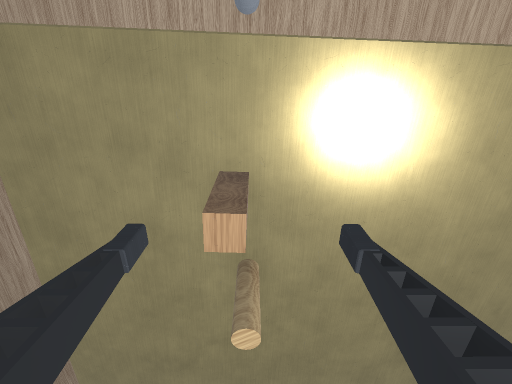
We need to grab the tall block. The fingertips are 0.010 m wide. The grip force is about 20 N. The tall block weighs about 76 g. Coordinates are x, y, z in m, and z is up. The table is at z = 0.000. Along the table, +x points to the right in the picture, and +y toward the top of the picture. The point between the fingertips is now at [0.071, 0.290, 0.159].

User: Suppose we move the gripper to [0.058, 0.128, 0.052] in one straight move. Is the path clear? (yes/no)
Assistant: yes

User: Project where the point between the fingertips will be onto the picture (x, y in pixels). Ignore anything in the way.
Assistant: [239, 303]

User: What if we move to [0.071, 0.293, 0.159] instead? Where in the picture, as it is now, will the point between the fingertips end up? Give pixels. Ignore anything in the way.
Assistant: [244, 229]

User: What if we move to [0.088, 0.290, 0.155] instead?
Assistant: [275, 231]

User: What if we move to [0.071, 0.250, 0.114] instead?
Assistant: [247, 247]

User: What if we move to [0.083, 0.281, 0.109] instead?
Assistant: [263, 208]

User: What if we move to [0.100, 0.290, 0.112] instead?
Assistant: [287, 198]

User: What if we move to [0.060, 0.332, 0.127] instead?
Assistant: [226, 145]

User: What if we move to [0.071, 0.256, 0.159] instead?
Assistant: [245, 283]

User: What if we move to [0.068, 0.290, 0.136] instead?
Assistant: [241, 214]
